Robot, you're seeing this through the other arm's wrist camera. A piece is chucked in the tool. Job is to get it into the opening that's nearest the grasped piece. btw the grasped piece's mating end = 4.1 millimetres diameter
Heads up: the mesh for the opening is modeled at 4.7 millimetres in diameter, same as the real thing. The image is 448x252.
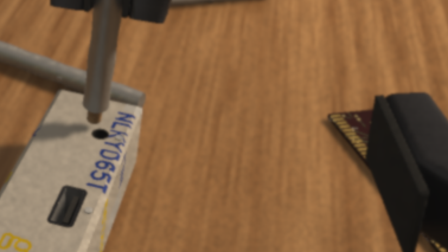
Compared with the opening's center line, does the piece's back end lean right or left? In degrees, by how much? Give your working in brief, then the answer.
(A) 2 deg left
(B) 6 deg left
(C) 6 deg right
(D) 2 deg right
Tip at [93, 119]
30 mm back along its center line: [105, 32]
If it were straight, that would be at [101, 26]
The difference has a component of 4.0 px right
At about 3.93 px/mm, that's 4.0 / 3.93 = 1.0 mm
Its back end leans asin(1.0 / 30) = 2° that way, so its tip points left
=> D

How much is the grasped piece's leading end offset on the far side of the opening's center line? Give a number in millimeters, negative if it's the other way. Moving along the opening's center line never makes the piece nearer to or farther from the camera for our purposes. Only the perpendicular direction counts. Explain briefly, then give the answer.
Tip at [93, 119], opening at [100, 134]
Gap along the axis ≈ 2.7 mm
Pushed straight in, it lands at [93, 127]
Its miss has a component of 6.2 px away from the camera
Scale that way ≈ 2.2 px/mm
Offset = 6.2 / 2.2 = 2.8 mm
=> +2.8

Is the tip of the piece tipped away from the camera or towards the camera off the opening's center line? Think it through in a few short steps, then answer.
If it were straight, the piece would be seen about 53° from end-on
It's seen about 48° from end-on
Its back end leans 53 - 48 = 5° towards the camera, so its tip points away from the camera
=> Away

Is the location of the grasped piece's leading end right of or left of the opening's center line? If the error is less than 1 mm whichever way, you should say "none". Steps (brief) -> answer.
Tip at [93, 119], opening at [100, 134]
Gap along the axis ≈ 2.7 mm
Pushed straight in, it lands at [93, 127]
Its miss has a component of 7.5 px left
Scale that way ≈ 3.59 px/mm
Offset = 7.5 / 3.59 = 2.1 mm
=> Left
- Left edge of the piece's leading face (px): [86, 118]
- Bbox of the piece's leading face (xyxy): [86, 114, 101, 124]
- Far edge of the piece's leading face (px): [94, 114]
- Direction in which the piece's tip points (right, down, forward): [-0.10, 0.77, 0.63]
